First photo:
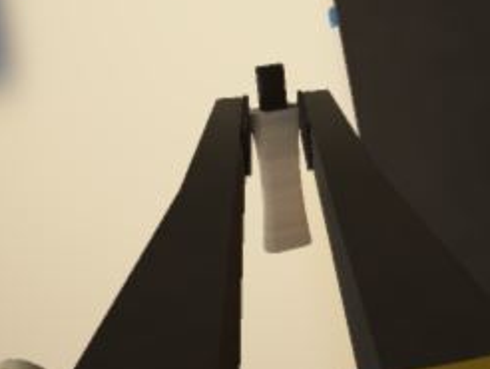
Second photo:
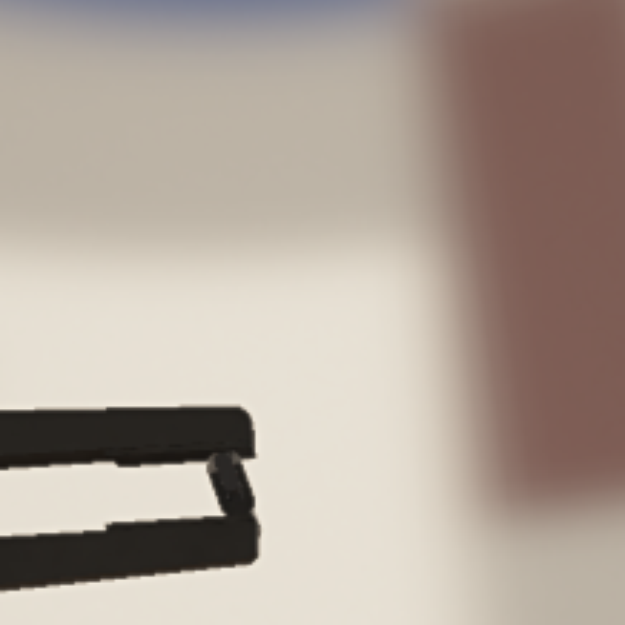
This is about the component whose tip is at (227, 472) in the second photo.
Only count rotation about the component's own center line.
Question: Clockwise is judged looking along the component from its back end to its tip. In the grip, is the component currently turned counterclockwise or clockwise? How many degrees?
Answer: clockwise, 18 degrees

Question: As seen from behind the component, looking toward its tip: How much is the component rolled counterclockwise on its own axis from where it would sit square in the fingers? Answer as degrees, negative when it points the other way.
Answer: -18

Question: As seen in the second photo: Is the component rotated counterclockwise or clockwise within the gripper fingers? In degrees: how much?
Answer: counterclockwise, 18 degrees

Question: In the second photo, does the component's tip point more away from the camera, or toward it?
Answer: toward
